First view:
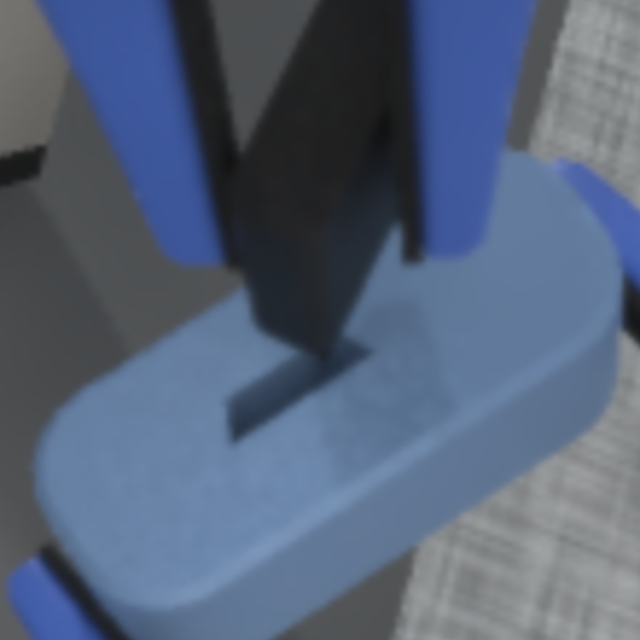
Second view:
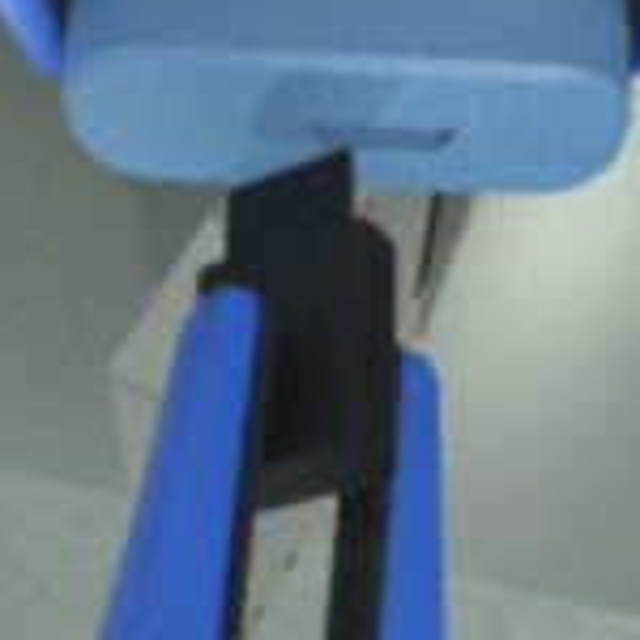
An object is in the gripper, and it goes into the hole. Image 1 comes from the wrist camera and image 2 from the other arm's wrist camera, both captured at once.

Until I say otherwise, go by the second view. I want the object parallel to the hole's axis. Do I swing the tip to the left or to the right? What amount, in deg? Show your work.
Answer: Tip at (298, 177)
20 mm back along its center line: (291, 380)
If it were straight, that would be at (290, 396)
The difference has a component of 1.7 px to the right
At about 12.83 px/mm, that's 1.7 / 12.83 = 0.1 mm
Its tail end leans asin(0.1 / 20) = 0° that way
So: 0°
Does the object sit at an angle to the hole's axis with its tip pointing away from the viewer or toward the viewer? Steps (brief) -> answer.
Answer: If it were straight, the object would be seen about 59° from end-on
It's seen about 51° from end-on
Its tail end leans 59 - 51 = 8° toward the viewer, so its tip points away from the viewer
So: Away
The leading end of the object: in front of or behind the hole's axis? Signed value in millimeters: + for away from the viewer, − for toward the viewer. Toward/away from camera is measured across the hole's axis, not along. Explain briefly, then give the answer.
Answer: The second view: tip at (298, 177), hole at (382, 138)
The first view: tip at (340, 283), hole at (291, 381)
Let g be the gap along the axis, d the offset away from the second view's camera, and s the offset to the right in the second view
s ≈ -6.8 mm
In the second view it looks 3.4 mm out along the axis: 0.84 g + 0.54 d + 0.02 s = 3.4
In the first view it looks 5.7 mm out along the axis: 0.43 g + 0.86 d - 0.28 s = 5.7
Solving: g = 2.0 mm, d = 3.4 mm
So: 3.4
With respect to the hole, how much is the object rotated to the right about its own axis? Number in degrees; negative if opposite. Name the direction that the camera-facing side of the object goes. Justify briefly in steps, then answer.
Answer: Across its tip, its midline runs from (241, 196) to (357, 156)
Matched to the hole, that would run from (230, 174) to (366, 179)
So it's rolled about 31° to the left
So: -31
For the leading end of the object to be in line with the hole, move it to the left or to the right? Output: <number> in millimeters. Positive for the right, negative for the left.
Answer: 6.8
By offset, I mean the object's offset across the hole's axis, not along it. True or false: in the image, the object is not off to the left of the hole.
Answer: False
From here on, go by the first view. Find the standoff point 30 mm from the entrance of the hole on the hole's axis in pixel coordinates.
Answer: (229, 168)
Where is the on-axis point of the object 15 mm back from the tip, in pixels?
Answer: (333, 201)
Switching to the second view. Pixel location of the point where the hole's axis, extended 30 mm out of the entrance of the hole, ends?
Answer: (376, 479)
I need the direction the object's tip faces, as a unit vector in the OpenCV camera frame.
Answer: [-0.02, -0.88, 0.48]
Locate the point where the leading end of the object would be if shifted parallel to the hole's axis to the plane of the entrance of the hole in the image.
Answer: (299, 157)
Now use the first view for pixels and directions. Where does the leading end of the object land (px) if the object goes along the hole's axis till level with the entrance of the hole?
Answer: (343, 295)
